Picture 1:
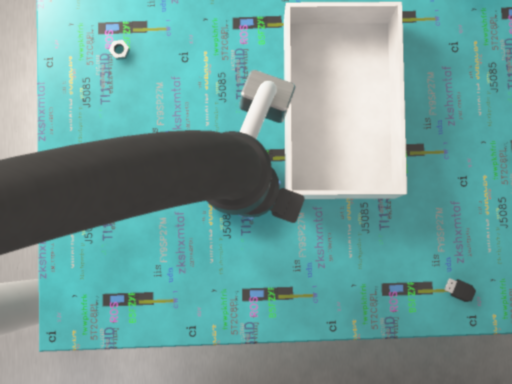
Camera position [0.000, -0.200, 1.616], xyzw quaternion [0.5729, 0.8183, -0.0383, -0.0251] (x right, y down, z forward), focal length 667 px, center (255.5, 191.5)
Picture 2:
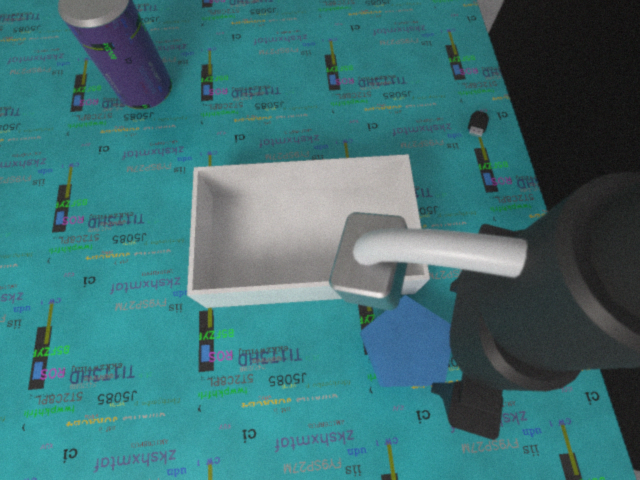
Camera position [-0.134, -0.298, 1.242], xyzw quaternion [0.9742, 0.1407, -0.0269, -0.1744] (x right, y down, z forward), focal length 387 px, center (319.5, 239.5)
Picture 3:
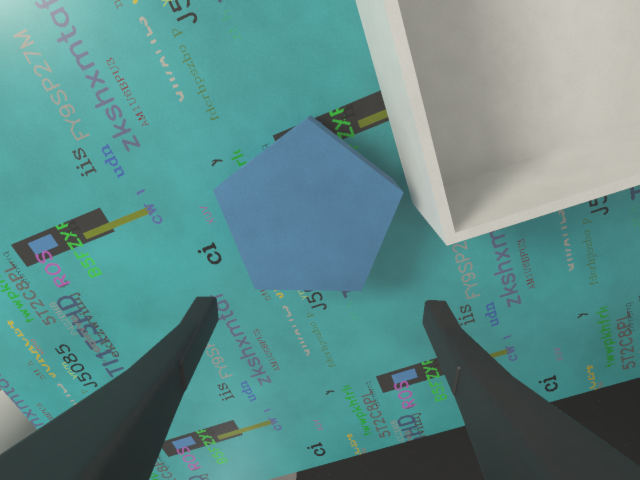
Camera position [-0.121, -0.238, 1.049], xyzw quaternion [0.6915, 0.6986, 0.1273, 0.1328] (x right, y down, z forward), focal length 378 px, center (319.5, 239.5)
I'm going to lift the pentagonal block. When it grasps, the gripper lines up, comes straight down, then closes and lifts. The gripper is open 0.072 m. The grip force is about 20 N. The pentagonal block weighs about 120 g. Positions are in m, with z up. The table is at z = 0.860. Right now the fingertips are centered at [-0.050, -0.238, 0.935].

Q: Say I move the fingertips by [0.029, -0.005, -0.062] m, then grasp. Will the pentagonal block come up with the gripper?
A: No.

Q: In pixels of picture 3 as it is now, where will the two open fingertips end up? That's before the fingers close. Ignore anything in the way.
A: [244, 293] and [379, 295]
